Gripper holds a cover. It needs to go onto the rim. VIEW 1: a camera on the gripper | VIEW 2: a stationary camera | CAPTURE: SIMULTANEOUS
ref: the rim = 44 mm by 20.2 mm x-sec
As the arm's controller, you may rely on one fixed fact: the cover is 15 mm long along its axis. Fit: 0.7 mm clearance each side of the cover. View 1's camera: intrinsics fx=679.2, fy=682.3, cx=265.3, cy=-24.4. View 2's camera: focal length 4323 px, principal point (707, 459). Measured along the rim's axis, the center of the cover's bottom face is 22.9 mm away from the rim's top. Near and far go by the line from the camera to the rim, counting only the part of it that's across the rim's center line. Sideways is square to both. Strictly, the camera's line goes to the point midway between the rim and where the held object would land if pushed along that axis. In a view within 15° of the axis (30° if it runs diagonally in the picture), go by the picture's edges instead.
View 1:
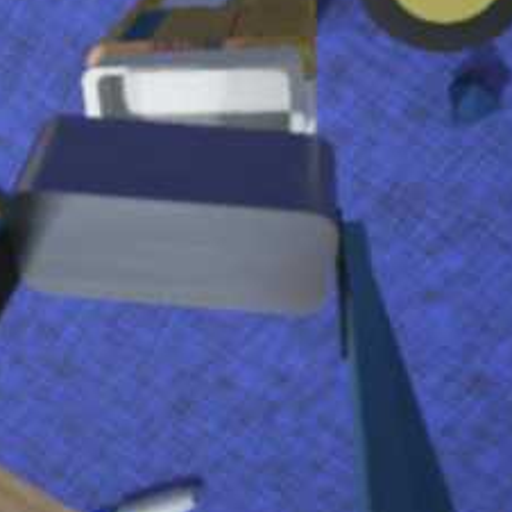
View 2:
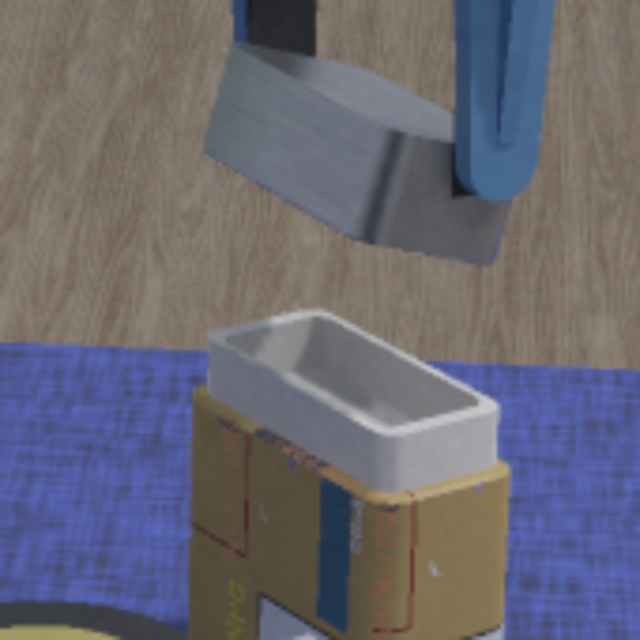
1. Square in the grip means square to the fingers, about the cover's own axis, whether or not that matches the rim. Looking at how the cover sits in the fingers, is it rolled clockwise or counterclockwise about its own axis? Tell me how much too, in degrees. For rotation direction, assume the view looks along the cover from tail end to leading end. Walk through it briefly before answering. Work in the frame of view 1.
Across its leading end, its midline runs from (45, 164) to (331, 186)
Square in the fingers, that would run from (48, 172) to (332, 177)
So it's rolled about 5° clockwise
So: Clockwise, 5°
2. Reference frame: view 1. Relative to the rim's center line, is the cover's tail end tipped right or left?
Right
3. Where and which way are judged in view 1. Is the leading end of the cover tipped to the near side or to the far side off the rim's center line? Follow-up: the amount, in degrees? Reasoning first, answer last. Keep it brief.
If it were straight, the cover would be seen about 33° from end-on
It's seen about 49° from end-on
Its tail end leans 49 - 33 = 16° to the far side, so its leading end points to the near side
So: Near side, 16°
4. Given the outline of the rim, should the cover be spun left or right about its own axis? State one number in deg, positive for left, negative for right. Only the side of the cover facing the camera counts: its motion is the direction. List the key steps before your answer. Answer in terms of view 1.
Across its leading end, its midline runs from (45, 164) to (331, 186)
Matched to the rim, that would run from (49, 177) to (331, 173)
So it's rolled about 8° right
So: 8
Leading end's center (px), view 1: (187, 175)
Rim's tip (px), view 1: (194, 112)
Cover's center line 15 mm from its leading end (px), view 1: (172, 253)
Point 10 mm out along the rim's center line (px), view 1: (184, 136)
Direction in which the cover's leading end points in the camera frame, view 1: [0.06, -0.53, 0.85]
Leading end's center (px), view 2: (345, 206)
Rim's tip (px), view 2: (351, 370)
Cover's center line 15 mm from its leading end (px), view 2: (375, 100)
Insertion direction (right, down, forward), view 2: [-0.06, 0.92, 0.39]
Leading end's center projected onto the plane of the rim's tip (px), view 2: (340, 362)
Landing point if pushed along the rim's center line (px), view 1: (209, 113)
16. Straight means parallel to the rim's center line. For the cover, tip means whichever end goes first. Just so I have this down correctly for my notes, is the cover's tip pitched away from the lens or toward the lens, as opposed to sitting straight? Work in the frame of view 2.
Toward
